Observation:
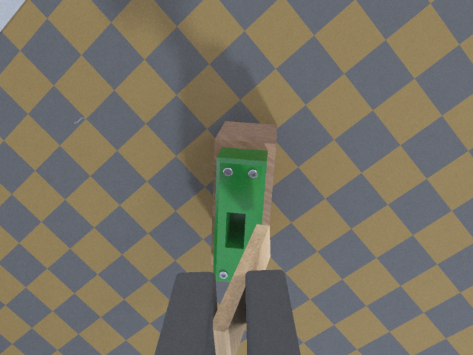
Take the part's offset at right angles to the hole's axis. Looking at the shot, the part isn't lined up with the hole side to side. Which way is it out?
Right
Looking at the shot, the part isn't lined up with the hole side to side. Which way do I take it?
Left
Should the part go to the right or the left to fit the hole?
It should go to the left.
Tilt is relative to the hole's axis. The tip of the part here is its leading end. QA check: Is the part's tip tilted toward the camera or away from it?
The tip is tilted 5° toward the camera.
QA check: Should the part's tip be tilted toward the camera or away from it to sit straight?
The tip should be tilted 5° away from the camera.
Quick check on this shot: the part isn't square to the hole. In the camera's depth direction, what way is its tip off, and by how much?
Toward the camera, 5°
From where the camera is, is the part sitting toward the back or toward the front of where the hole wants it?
front
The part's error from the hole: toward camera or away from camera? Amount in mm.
Toward camera, 7 mm.
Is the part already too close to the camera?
Yes
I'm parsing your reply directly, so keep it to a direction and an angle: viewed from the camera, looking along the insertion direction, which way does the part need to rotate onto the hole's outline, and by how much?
clockwise 5°
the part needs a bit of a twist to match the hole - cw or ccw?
cw
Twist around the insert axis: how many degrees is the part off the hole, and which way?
5°, counterclockwise
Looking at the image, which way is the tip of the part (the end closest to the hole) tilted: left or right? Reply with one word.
right
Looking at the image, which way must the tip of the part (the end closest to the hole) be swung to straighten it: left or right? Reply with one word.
left
